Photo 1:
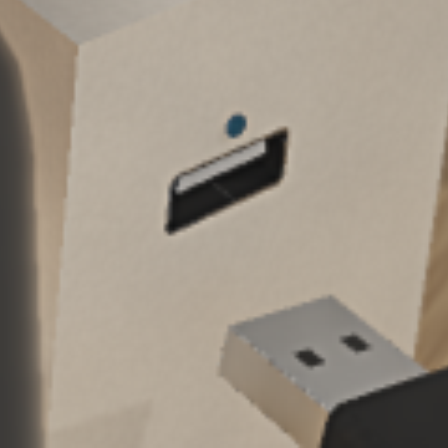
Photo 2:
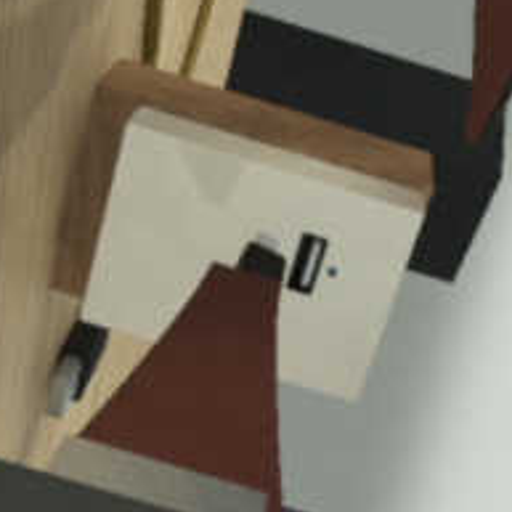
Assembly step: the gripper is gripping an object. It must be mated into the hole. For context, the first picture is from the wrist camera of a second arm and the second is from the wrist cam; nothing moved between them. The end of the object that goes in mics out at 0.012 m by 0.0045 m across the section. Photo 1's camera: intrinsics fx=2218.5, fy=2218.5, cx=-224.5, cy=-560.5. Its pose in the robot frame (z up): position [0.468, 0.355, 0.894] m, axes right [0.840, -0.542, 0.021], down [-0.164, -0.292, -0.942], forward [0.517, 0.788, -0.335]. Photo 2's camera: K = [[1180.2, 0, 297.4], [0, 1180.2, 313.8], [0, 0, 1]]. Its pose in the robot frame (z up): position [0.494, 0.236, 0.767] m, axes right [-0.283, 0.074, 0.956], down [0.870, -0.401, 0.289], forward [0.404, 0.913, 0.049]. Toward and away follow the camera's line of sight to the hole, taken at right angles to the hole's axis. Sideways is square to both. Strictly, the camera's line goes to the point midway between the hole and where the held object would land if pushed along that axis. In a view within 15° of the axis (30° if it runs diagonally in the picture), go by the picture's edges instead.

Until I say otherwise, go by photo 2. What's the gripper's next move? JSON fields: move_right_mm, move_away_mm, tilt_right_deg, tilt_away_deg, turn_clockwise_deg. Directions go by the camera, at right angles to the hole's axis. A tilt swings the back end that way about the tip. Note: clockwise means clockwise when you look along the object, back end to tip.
{"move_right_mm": 10.0, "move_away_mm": 0.9, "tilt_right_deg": -1, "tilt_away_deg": 0, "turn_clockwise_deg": -11}

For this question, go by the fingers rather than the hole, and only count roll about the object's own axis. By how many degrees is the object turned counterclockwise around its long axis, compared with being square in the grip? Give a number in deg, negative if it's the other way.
-11
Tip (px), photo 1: (273, 332)
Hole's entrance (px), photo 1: (228, 180)
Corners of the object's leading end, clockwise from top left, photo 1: (226, 323), (331, 292), (318, 340), (214, 372)
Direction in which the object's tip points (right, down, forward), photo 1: [-0.54, -0.28, 0.79]
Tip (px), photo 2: (256, 260)
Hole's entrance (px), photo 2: (306, 264)
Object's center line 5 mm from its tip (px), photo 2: (253, 269)
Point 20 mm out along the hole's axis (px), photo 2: (299, 302)
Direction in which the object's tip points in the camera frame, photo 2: [0.06, -0.40, 0.91]
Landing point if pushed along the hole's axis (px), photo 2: (259, 248)
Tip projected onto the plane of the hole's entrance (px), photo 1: (215, 282)

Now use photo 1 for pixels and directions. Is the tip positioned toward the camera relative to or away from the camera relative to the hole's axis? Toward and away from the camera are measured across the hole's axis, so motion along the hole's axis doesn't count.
Away

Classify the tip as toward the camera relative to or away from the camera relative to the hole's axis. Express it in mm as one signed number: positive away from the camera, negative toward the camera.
+7.2
